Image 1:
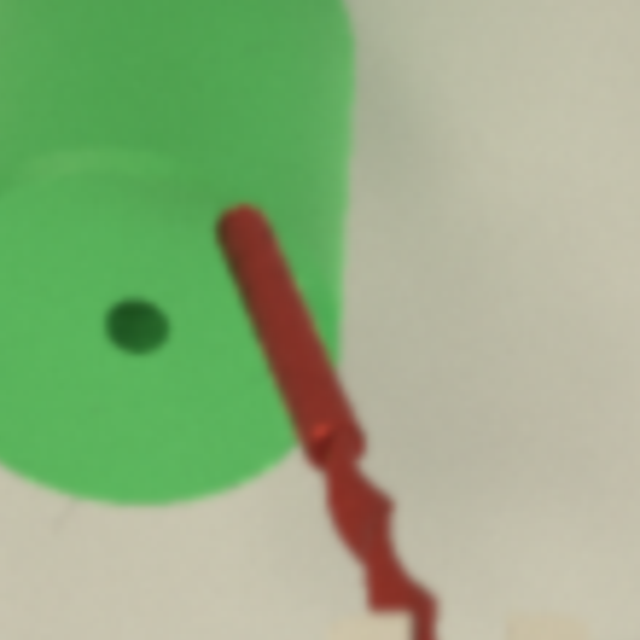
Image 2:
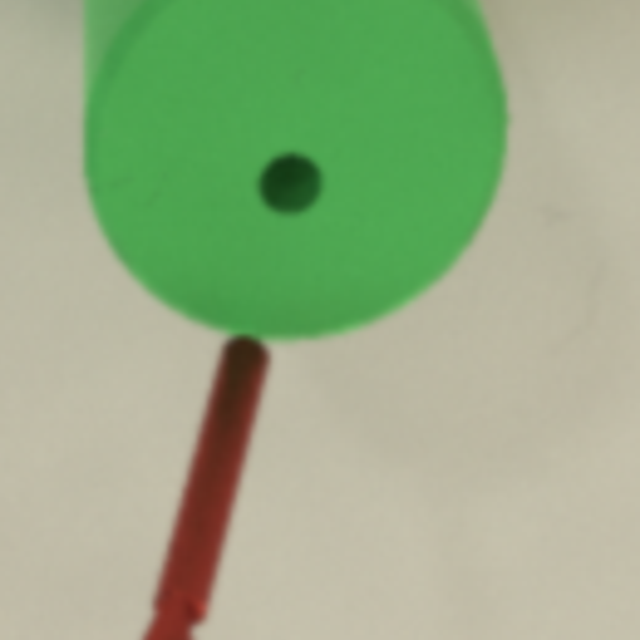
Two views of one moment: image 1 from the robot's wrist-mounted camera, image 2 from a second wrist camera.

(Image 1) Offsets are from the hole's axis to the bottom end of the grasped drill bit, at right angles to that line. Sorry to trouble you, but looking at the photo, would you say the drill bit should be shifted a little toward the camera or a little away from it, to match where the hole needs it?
away
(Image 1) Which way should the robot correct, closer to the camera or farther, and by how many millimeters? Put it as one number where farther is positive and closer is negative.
+10.0 mm
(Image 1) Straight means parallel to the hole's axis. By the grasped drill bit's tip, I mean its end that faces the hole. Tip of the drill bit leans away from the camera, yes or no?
Yes
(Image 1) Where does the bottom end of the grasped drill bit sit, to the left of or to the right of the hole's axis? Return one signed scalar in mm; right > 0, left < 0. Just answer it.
5.6
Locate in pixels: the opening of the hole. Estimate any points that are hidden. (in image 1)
[136, 326]
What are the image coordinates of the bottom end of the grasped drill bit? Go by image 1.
[240, 227]
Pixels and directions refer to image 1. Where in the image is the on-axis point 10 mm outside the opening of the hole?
[122, 422]
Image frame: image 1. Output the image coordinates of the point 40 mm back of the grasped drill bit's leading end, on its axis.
[407, 615]
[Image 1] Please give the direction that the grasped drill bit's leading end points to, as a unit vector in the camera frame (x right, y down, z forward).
[-0.29, -0.63, 0.72]
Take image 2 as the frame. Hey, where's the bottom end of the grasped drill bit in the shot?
[246, 352]
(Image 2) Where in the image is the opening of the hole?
[290, 184]
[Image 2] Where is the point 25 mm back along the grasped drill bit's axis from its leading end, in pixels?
[178, 613]
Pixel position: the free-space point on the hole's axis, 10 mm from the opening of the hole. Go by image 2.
[301, 257]
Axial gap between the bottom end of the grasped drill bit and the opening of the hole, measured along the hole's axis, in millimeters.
2.0 mm
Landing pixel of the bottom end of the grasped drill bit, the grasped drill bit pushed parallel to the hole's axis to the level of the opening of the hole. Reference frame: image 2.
[245, 337]
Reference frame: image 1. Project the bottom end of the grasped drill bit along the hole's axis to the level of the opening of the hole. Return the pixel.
[242, 209]
